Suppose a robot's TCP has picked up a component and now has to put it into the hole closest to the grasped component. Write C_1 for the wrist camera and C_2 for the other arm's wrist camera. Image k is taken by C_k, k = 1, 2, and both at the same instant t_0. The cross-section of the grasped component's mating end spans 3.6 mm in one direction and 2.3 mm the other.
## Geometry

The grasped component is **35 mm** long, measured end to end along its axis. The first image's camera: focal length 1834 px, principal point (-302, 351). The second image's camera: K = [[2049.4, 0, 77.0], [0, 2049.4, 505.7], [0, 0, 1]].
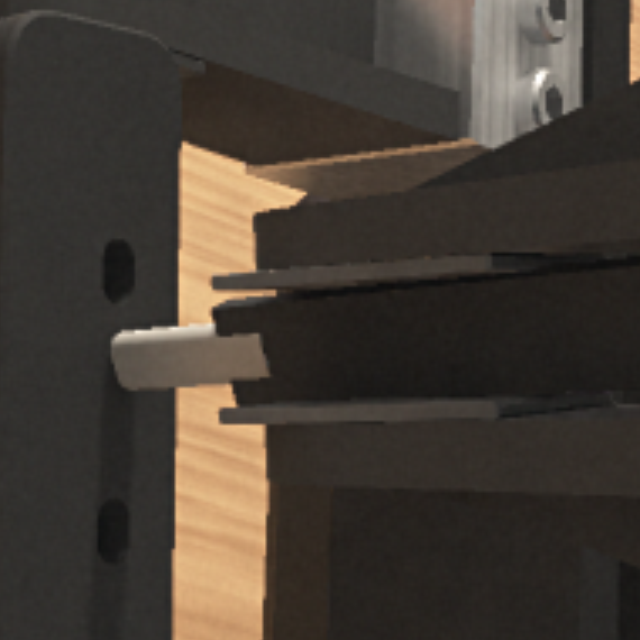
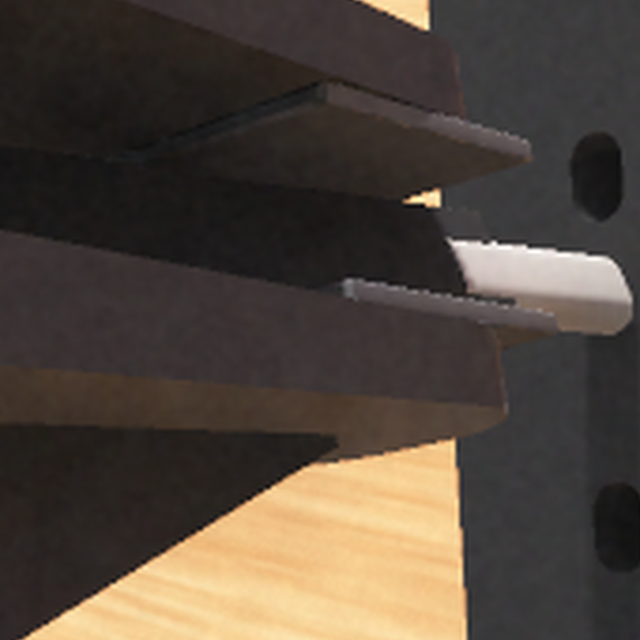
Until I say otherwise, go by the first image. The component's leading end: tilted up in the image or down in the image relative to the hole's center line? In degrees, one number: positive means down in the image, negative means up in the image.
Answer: 1.3
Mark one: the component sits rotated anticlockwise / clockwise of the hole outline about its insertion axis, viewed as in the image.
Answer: anticlockwise
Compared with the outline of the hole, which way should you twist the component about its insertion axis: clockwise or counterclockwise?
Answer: Twist it clockwise.
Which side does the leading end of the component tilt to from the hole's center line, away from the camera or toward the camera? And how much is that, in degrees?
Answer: away, 0.4°
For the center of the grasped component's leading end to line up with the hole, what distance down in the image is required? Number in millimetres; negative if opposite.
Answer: -5.5
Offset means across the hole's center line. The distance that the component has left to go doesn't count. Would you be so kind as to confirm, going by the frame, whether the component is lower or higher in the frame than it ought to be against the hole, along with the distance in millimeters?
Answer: Lower, 5.5 mm
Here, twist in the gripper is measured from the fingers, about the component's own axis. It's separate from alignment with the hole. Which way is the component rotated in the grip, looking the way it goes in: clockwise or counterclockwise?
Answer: counterclockwise
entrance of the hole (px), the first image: (118, 271)
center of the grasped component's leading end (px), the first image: (125, 361)
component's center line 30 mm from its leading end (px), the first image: (596, 326)
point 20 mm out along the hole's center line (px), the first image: (404, 243)
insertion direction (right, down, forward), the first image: [-0.56, 0.04, 0.83]
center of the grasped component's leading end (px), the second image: (607, 296)
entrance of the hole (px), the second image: (596, 177)
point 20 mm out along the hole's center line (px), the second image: (284, 134)
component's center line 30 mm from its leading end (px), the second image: (90, 240)
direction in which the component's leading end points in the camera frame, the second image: [0.78, 0.00, 0.63]
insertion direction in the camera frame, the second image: [0.77, -0.02, 0.64]
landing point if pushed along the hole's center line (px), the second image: (612, 296)
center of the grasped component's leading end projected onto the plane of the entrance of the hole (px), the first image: (121, 361)
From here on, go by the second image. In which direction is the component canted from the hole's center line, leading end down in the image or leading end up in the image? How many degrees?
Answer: down, 1.1°
